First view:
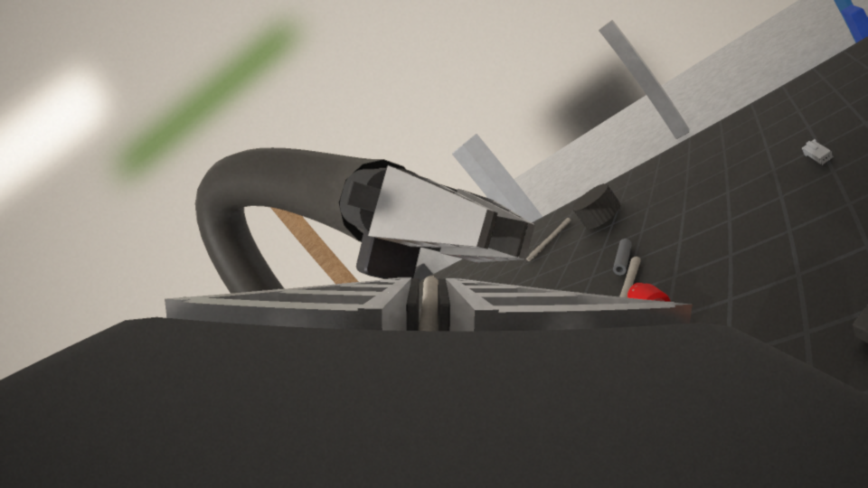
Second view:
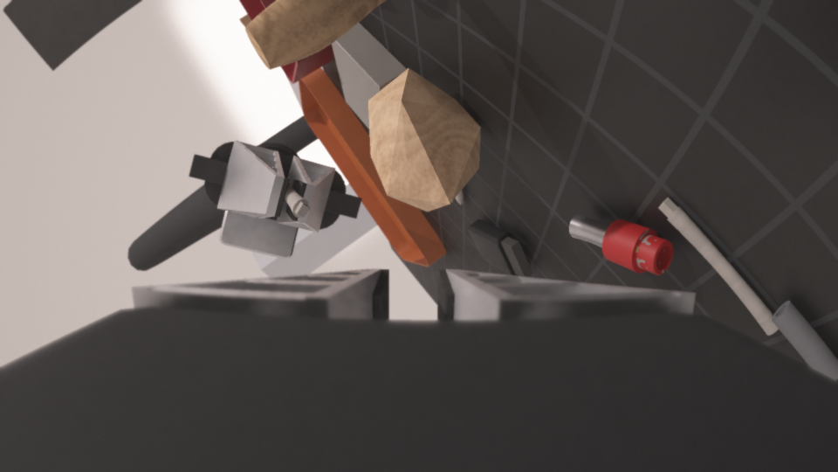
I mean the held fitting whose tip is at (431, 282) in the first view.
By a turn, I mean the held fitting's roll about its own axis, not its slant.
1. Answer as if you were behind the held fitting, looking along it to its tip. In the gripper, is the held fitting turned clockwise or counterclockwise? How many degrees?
17° counterclockwise
